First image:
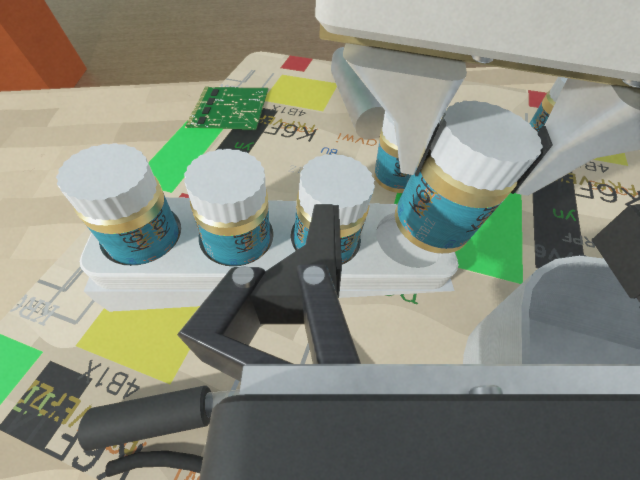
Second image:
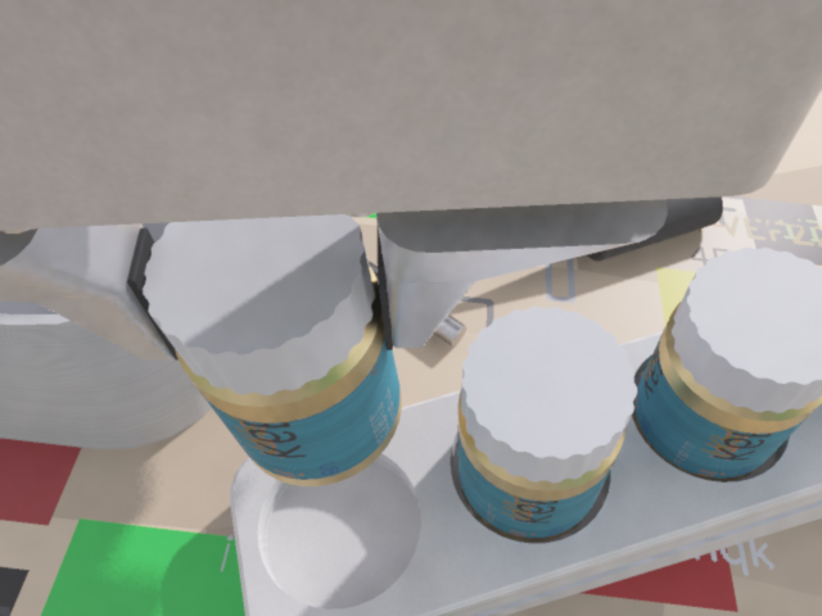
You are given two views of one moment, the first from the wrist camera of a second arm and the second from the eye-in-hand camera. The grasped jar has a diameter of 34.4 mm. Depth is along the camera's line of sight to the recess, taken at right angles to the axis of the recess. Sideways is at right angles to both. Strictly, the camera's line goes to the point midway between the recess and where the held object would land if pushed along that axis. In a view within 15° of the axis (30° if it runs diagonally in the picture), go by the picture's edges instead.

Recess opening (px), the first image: (410, 238)

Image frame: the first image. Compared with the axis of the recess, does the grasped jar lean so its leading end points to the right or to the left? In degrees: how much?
Left, 1°
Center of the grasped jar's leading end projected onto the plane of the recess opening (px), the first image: (408, 258)
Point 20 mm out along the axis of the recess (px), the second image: (324, 492)
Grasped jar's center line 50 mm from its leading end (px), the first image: (490, 132)
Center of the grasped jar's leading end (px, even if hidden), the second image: (321, 409)
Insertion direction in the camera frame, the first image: [-0.10, 0.57, 0.81]
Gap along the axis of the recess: 29.9 mm
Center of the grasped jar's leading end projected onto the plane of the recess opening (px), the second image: (342, 463)
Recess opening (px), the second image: (339, 521)
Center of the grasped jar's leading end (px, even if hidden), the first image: (429, 224)
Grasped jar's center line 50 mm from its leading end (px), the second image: (256, 263)
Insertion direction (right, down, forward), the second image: [0.06, 0.56, 0.82]
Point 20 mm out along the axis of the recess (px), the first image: (423, 215)

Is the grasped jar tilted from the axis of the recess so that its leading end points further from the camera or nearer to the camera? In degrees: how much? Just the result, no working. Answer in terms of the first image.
Nearer, 1°
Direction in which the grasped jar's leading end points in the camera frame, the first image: [-0.12, 0.57, 0.81]

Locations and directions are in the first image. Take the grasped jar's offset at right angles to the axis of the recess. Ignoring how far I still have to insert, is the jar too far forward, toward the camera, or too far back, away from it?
It's too far forward.

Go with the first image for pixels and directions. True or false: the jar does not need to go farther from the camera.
False

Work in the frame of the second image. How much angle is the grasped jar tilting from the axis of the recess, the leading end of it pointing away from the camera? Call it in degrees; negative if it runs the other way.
0

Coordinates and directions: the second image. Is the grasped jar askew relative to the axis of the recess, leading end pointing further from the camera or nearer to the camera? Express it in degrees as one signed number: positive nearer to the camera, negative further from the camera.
0
